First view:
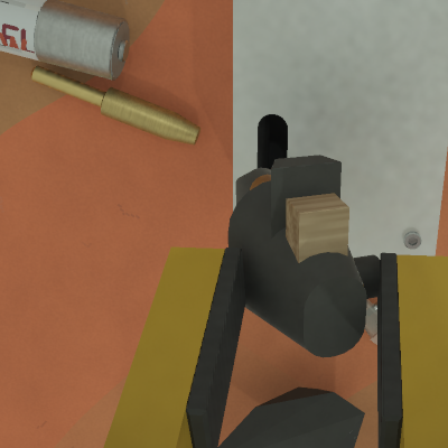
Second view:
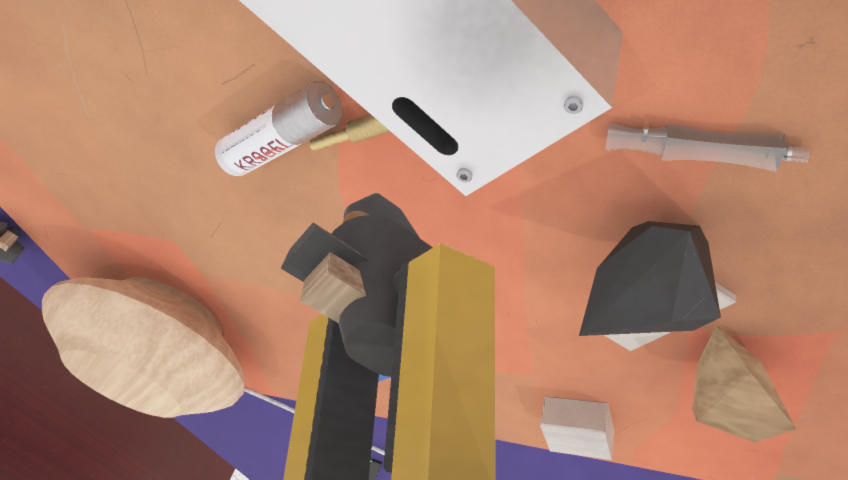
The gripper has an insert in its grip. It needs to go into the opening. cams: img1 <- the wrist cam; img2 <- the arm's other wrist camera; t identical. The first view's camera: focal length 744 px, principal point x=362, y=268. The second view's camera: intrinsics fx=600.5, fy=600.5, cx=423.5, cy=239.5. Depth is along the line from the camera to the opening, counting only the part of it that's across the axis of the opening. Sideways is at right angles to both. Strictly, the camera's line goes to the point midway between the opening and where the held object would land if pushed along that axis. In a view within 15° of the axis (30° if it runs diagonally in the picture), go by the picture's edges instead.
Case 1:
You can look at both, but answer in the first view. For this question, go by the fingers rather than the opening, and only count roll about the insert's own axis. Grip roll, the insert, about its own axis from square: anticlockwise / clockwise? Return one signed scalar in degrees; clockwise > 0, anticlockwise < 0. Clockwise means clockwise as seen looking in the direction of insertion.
1
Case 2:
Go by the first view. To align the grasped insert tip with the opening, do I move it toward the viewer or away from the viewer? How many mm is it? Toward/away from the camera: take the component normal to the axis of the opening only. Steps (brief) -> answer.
The first view: tip at x=242, y=197, opening at x=272, y=160
The second view: tip at x=386, y=204, opening at x=425, y=127
Let g be the gap along the axis, d the offset away from the first view's camera, and s the offset to the right in the first view
s ≈ -2.3 mm
In the first view it looks 8.3 mm out along the axis: 0.29 g + 0.96 d + 0.02 s = 8.3
In the second view it looks 18.6 mm out along the axis: 0.66 g + 0.51 d - 0.54 s = 18.6
Solving: g = 25.5 mm, d = 1.0 mm
Answer: 1.0 mm toward
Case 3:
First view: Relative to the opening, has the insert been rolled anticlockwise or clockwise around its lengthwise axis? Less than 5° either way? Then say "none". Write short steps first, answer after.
Across its tip, its midline runs from x=236, y=198 to x=249, y=196
Matched to the opening, that would run from x=236, y=197 to x=249, y=196
So it's rolled about 2° anticlockwise
Answer: none
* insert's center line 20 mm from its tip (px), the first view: x=277, y=242
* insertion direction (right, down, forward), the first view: [0.00, -0.40, 0.92]
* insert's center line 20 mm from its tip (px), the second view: x=385, y=258
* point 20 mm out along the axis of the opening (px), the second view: x=399, y=183
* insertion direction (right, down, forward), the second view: [0.28, -0.73, 0.62]
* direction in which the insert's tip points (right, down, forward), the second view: [-0.04, -0.55, 0.83]
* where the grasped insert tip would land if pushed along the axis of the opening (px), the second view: x=419, y=133
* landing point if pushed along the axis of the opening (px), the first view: x=260, y=161
